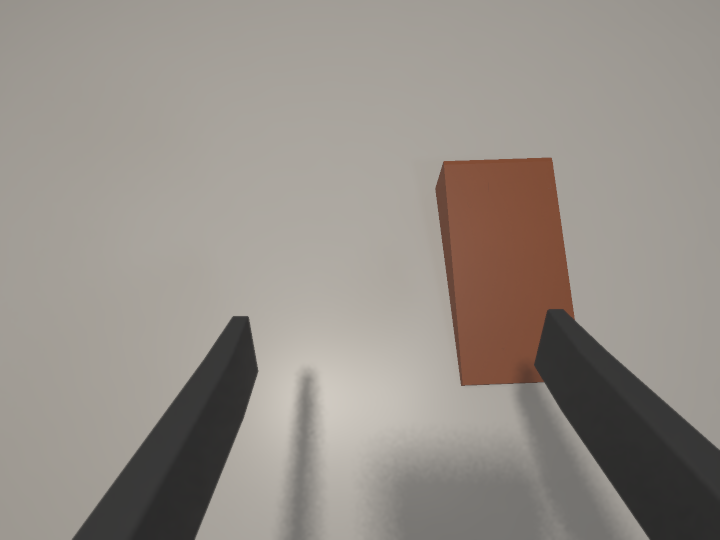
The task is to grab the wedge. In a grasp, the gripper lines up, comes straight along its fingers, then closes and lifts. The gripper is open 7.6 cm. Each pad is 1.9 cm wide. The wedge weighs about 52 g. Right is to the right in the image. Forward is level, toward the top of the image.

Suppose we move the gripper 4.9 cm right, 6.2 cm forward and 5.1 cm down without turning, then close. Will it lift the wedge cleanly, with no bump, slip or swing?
Yes.

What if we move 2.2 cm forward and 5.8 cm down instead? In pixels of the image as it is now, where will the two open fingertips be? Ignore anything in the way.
[293, 320] and [474, 316]

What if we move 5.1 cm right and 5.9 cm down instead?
[417, 374] and [605, 370]

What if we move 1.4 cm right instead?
[306, 345] and [592, 338]

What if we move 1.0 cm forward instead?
[257, 308] and [533, 302]
